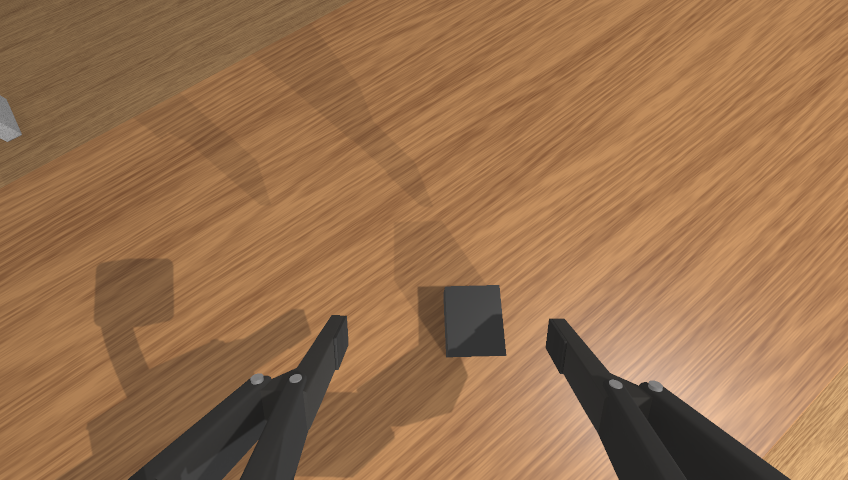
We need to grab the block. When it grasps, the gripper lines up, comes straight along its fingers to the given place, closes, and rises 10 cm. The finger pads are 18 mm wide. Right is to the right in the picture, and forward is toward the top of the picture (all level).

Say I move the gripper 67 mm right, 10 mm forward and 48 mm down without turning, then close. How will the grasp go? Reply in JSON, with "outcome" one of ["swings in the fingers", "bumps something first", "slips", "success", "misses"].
{"outcome": "bumps something first"}
